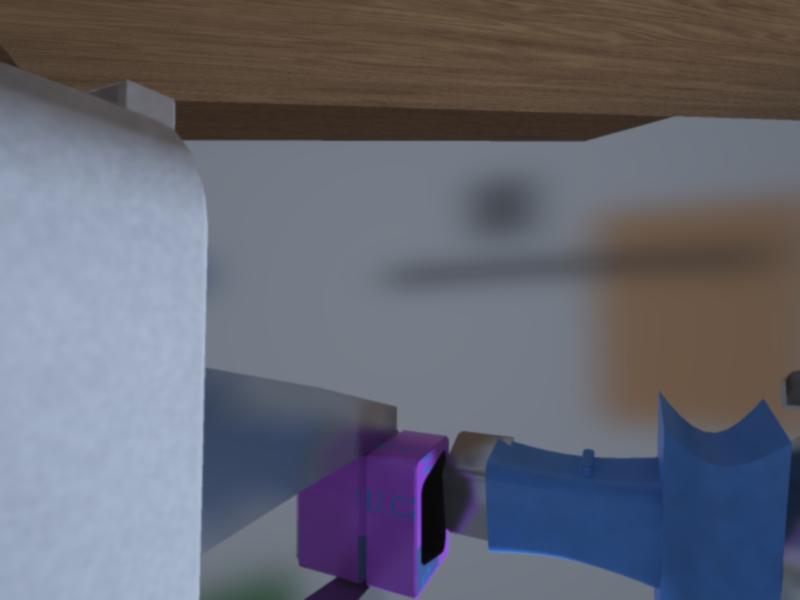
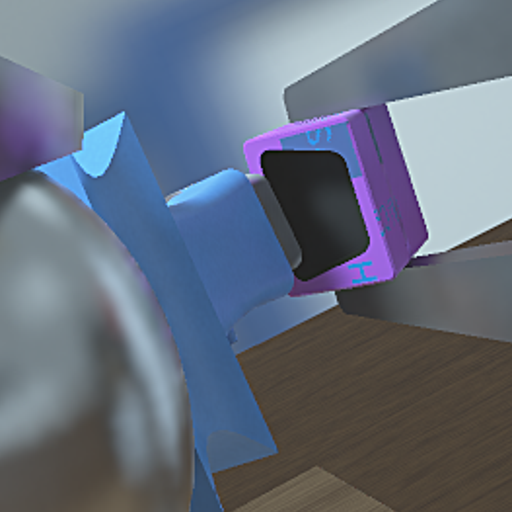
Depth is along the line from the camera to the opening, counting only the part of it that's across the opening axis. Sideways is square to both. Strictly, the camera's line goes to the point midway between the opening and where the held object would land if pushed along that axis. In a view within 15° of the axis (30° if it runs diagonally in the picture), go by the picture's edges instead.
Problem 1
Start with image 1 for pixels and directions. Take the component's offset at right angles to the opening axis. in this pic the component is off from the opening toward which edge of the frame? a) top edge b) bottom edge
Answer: a
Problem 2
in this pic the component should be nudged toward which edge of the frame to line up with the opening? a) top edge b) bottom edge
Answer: b
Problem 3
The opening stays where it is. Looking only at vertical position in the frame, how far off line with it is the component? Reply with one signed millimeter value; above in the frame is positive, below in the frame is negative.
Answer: +5.9 mm
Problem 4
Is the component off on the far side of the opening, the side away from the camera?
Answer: Yes
